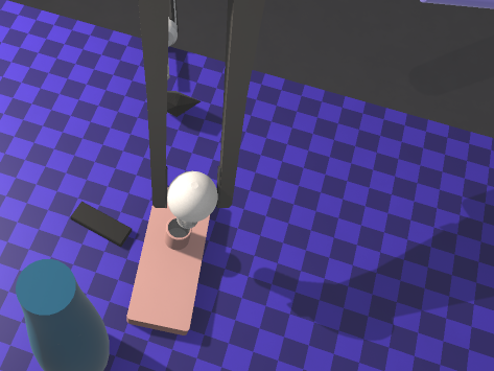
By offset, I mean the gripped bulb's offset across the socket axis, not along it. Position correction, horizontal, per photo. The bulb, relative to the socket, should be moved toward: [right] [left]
Left
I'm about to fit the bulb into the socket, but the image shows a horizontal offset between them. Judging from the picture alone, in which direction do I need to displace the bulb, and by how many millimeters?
Left, 3.9 mm.
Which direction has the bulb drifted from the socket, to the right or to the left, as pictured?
It has drifted to the right.
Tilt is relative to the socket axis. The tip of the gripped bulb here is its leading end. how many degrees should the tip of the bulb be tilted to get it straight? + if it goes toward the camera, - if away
+4.9°
